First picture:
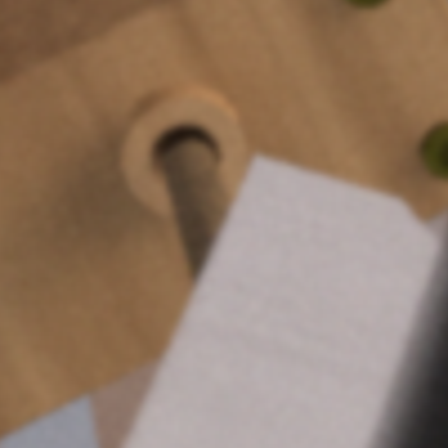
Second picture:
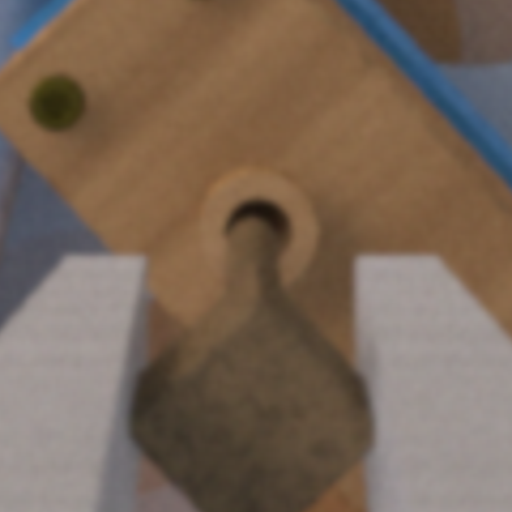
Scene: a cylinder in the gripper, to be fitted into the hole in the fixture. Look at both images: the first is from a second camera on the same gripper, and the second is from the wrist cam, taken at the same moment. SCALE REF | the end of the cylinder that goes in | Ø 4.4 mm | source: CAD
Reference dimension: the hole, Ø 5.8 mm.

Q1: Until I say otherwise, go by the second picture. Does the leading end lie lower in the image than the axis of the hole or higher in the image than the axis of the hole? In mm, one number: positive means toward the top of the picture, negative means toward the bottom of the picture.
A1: -0.3
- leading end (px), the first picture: (189, 166)
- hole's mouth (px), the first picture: (185, 157)
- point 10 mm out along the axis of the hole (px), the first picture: (200, 206)
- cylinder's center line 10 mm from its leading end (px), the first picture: (205, 217)
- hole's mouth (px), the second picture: (258, 232)
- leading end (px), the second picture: (252, 244)
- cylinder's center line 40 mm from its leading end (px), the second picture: (252, 384)
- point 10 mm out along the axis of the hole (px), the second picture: (258, 258)
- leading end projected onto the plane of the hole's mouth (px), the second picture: (252, 235)
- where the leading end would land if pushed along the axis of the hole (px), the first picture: (184, 150)
